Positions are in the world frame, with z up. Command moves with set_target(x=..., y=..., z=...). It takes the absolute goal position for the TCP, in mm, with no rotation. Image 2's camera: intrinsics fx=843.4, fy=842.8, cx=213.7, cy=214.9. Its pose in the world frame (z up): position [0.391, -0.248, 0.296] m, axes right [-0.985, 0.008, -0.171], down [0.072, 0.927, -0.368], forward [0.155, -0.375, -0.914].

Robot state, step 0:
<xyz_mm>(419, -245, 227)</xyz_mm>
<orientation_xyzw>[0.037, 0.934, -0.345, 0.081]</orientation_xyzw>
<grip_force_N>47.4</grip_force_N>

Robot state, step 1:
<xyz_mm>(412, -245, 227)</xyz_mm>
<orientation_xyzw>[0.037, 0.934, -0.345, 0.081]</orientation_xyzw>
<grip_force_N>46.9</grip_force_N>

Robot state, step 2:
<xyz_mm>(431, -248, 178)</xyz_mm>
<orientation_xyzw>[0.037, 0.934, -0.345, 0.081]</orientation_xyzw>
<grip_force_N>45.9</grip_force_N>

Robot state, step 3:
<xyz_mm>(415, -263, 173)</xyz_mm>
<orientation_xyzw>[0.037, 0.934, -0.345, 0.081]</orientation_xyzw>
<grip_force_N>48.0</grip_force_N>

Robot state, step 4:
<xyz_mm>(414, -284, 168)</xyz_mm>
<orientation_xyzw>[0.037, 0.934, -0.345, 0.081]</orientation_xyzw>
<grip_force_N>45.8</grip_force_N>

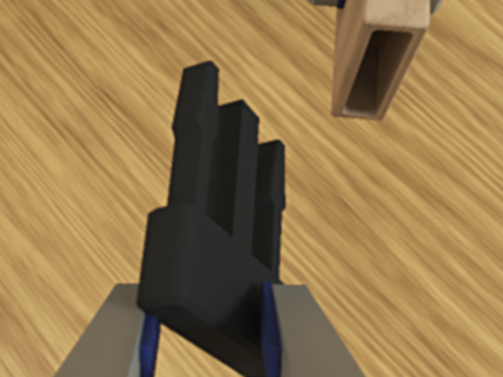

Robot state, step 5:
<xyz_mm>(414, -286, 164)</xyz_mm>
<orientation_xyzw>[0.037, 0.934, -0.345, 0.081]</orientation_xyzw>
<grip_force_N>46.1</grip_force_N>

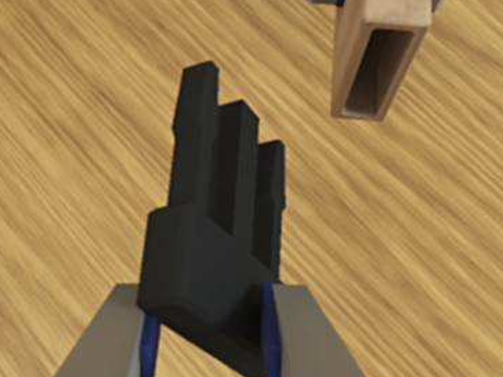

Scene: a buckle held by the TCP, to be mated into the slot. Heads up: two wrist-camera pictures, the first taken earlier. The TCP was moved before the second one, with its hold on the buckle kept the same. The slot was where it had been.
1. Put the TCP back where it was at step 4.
set_target(x=414, y=-284, z=168)
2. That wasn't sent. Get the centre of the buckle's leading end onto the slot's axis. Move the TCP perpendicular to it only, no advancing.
set_target(x=389, y=-283, z=170)
